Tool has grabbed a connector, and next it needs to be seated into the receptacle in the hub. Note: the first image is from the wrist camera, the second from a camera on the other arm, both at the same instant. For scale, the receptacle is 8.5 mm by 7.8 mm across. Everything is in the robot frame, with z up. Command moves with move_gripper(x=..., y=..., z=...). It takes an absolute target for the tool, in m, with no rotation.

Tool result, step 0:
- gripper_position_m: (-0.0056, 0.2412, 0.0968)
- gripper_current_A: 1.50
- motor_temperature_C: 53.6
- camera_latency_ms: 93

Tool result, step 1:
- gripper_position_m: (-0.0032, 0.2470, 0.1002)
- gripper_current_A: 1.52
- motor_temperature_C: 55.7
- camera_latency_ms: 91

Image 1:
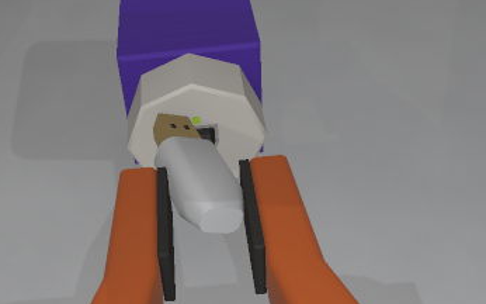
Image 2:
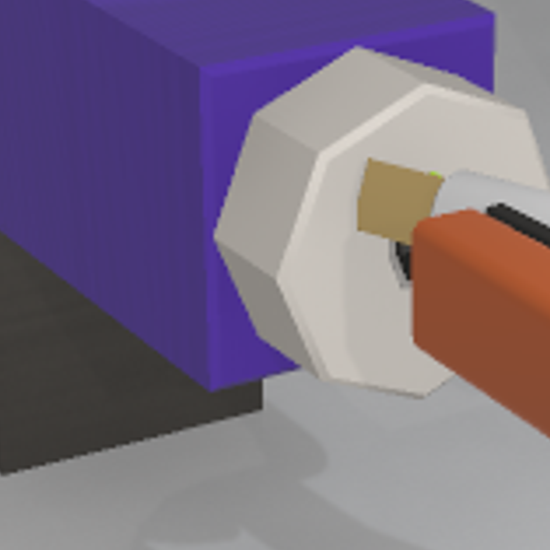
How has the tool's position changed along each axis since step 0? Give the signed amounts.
(0.0024, 0.0058, 0.0034)
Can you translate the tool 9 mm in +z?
move_gripper(x=-0.0032, y=0.2470, z=0.1092)
